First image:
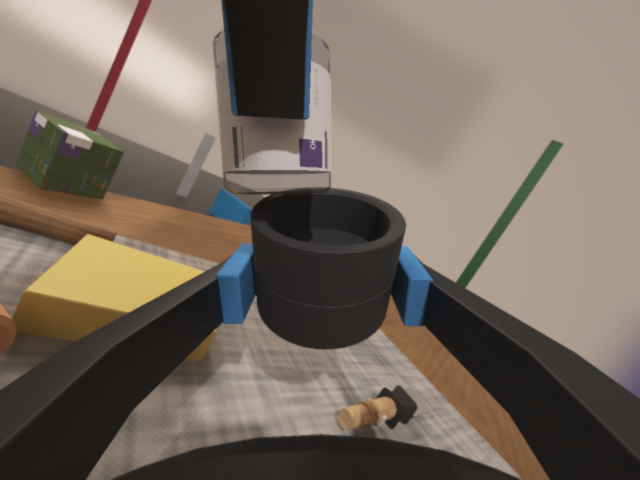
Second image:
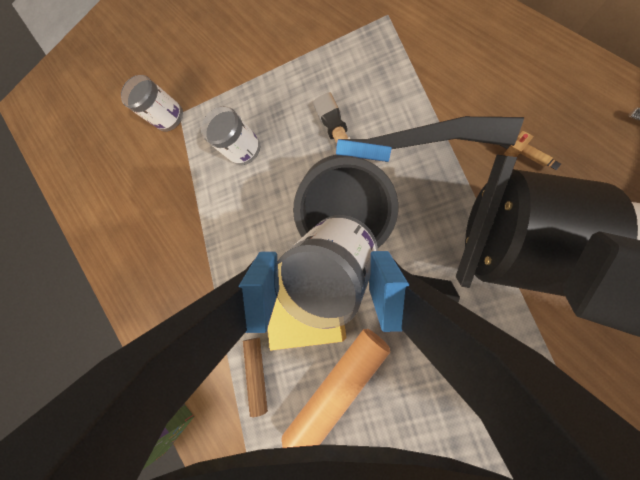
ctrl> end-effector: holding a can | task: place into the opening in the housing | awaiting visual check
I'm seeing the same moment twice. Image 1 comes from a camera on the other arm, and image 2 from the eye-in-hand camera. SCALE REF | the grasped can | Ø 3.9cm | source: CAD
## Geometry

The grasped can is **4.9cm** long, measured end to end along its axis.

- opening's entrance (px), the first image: (329, 211)
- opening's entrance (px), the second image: (345, 211)
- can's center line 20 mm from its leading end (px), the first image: (277, 136)
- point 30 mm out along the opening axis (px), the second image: (350, 226)
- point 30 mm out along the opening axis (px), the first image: (335, 131)
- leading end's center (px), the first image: (279, 192)
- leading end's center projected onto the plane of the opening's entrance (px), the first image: (279, 209)
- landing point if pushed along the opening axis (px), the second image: (342, 243)
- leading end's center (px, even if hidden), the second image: (343, 247)
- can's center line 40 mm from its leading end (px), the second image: (320, 281)
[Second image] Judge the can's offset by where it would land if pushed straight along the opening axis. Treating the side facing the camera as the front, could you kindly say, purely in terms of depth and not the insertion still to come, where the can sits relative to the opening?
Behind it
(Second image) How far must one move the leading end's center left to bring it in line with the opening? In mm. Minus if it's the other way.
-6
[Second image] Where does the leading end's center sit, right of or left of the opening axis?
left
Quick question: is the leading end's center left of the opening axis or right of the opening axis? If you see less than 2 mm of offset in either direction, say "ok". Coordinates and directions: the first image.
left
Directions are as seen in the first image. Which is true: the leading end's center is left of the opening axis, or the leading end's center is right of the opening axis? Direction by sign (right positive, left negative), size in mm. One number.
-19
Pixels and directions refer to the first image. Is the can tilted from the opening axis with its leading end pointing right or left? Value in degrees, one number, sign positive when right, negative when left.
+3
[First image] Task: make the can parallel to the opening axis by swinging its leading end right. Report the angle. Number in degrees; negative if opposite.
-3
